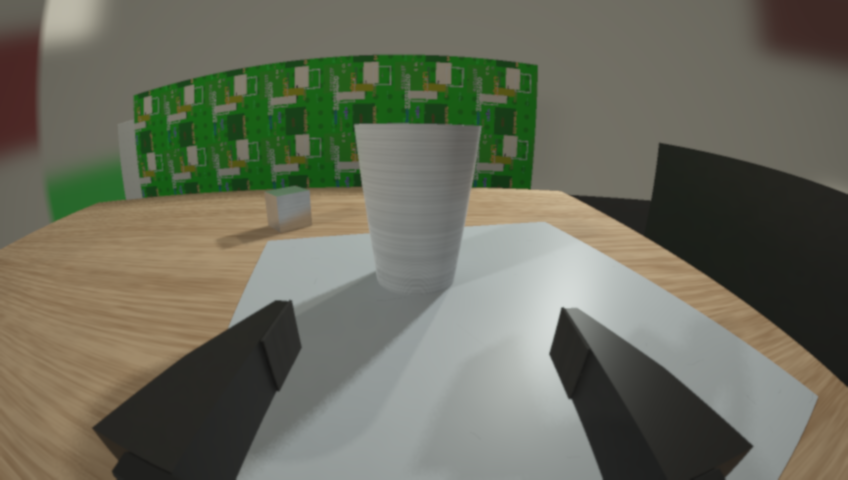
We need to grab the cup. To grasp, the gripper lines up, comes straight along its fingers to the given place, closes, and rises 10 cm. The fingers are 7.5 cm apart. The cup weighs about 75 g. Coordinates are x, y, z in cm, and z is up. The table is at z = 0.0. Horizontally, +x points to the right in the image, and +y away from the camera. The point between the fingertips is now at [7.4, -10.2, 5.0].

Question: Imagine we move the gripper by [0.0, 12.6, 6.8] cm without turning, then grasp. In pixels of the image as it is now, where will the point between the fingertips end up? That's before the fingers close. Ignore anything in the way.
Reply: [426, 102]

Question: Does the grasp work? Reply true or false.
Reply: false

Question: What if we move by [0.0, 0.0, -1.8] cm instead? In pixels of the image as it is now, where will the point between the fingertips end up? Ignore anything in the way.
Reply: [424, 378]

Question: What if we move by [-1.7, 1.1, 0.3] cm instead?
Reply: [370, 301]

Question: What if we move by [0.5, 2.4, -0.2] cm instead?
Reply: [440, 296]
